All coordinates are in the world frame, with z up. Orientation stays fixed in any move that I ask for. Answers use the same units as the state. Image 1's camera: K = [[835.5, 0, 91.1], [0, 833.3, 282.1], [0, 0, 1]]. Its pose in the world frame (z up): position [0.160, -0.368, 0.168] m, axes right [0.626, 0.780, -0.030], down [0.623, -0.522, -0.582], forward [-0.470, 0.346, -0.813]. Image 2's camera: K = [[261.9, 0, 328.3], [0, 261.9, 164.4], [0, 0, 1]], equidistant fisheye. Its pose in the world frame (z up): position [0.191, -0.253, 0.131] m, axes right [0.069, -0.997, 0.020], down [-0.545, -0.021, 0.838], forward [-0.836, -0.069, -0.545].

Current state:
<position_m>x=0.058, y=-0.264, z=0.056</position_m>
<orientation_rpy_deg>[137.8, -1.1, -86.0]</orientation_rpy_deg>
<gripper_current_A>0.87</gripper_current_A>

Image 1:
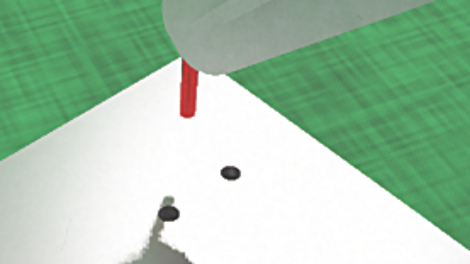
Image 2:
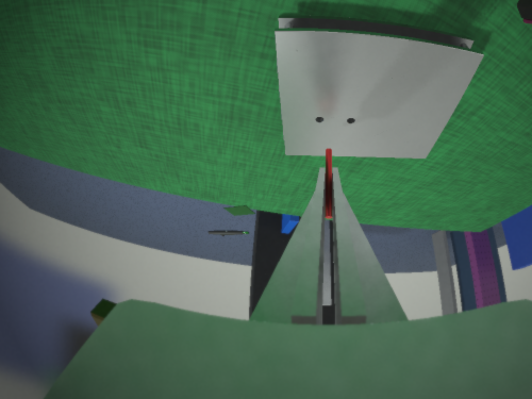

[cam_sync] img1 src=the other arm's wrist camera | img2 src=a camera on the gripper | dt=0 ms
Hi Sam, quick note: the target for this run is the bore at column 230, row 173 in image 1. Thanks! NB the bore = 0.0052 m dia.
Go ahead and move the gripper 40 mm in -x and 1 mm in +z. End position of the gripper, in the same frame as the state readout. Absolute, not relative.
x=0.018, y=-0.264, z=0.057
